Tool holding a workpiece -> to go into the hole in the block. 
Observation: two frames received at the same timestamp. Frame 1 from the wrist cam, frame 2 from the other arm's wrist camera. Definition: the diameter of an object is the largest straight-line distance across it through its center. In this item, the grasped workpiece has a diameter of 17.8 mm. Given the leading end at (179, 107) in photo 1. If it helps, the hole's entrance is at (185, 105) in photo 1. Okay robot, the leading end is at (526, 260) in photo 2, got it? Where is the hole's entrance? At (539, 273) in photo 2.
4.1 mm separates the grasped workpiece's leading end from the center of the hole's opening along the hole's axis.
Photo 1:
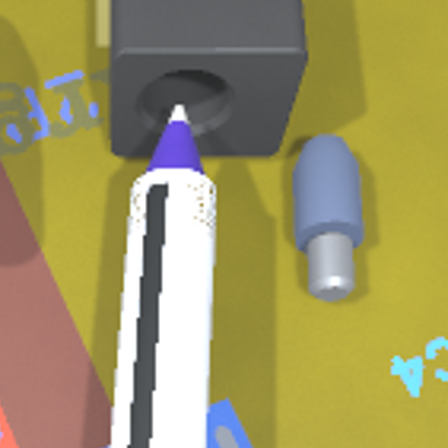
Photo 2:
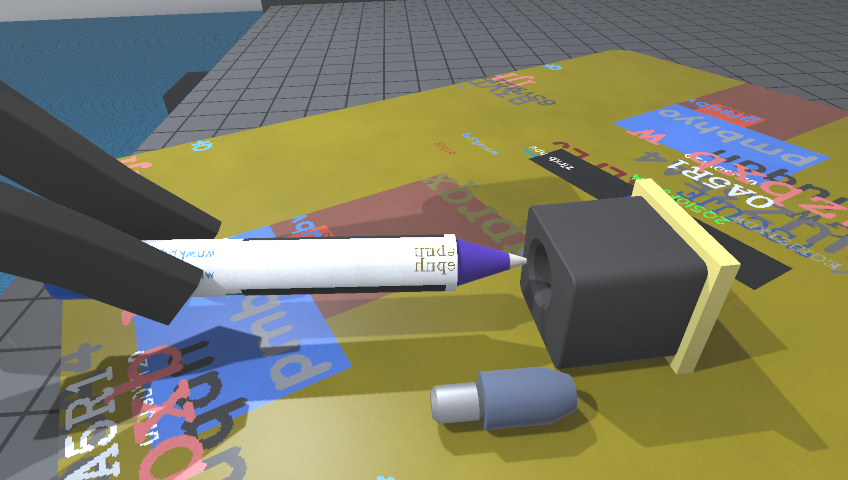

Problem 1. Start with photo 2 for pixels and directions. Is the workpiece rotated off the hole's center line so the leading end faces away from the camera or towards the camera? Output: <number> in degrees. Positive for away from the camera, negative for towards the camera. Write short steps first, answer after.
If it were straight, the workpiece would be seen about 74° from end-on
It's seen about 76° from end-on
Its back end leans 76 - 74 = 2° away from the camera, so its leading end points towards the camera
So: -2
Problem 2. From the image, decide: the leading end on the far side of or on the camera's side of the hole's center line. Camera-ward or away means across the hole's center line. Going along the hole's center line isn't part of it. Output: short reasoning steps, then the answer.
Photo 2: leading end at (526, 260), hole at (539, 273)
Photo 1: leading end at (179, 107), hole at (185, 105)
Let g be the gap along the axis, d the offset away from photo 2's camera, and s the offset downward in photo 2
s ≈ -4.4 mm
In photo 2 it looks 3.5 mm out along the axis: 0.95 g + 0.3 d = 3.5
In photo 1 it looks -1.4 mm across the axis (right is positive): -0.84 d + 0.54 s = -1.4
Solving: g = 4.1 mm, d = -1.2 mm
So: Camera's side
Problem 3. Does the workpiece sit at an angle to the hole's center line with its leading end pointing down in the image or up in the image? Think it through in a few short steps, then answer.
Leading end at (526, 260)
50 mm back along its center line: (366, 264)
If it were straight, that would be at (367, 276)
The difference has a component of 12.8 px up in the image
At about 3.24 px/mm, that's 12.8 / 3.24 = 4.0 mm
Its back end leans asin(4.0 / 50) = 5° that way, so its leading end points down in the image
So: Down
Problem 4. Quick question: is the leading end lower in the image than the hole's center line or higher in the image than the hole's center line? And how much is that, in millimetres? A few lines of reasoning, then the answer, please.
Leading end at (526, 260), hole at (539, 273)
Gap along the axis ≈ 4.1 mm
Pushed straight in, it lands at (538, 259)
Its miss has a component of 13.9 px up in the image
Scale that way ≈ 3.17 px/mm
Offset = 13.9 / 3.17 = 4.4 mm
So: Higher, 4.4 mm
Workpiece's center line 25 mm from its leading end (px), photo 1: (173, 204)
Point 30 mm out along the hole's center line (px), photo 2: (445, 283)
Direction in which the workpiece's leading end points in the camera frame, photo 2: [1.00, -0.02, 0.03]
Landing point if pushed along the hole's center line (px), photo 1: (178, 92)
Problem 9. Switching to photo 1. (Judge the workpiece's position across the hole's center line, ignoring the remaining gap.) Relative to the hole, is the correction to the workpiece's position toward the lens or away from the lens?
Away from the lens
